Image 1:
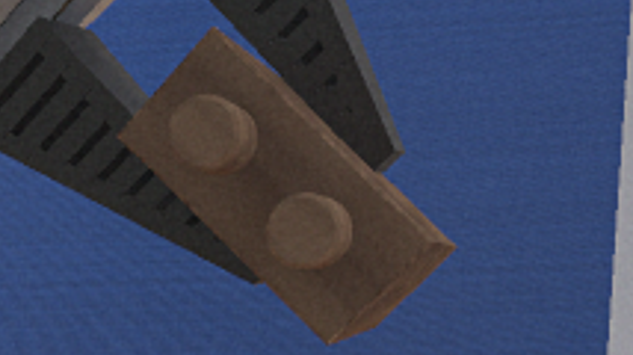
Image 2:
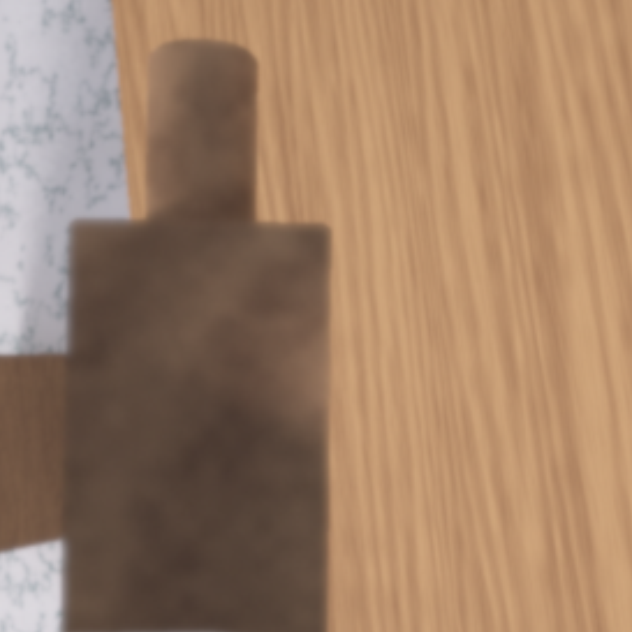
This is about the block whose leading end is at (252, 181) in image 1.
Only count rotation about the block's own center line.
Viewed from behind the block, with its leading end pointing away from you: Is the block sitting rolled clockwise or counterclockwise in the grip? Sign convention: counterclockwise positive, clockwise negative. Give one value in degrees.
-3
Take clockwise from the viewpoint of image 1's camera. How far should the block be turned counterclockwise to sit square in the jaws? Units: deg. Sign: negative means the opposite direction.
-3
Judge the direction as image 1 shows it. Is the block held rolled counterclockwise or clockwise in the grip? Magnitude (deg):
3° counterclockwise
